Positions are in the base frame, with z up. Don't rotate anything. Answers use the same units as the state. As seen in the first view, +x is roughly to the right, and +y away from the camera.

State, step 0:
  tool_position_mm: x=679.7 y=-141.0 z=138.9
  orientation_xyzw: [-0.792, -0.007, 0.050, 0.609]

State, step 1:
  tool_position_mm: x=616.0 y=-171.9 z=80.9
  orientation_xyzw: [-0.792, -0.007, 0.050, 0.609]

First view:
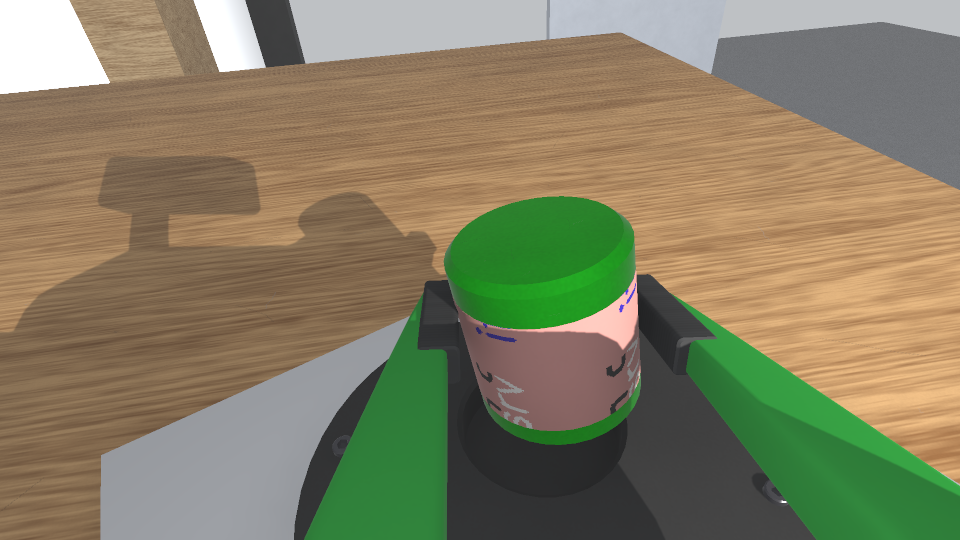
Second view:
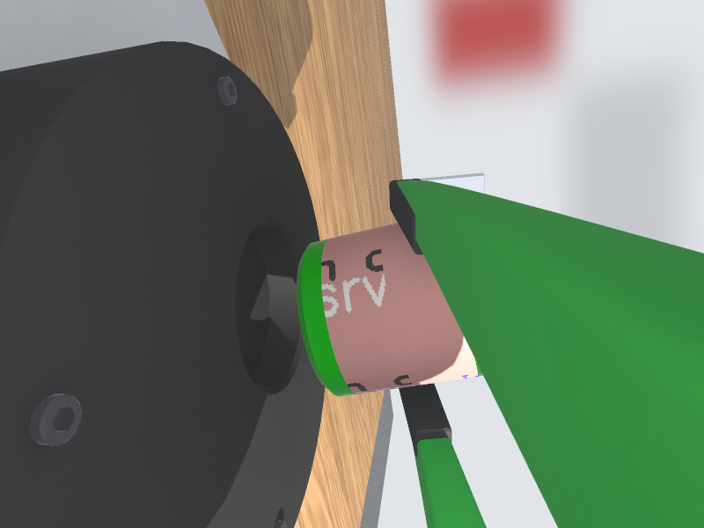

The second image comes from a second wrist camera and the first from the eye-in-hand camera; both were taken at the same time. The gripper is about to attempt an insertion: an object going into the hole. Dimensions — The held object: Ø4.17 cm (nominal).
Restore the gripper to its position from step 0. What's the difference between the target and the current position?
x=63.7 y=30.9 z=58.0
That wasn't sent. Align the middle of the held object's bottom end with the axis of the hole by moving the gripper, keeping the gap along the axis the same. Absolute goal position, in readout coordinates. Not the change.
x=610.9 y=-173.2 z=80.9
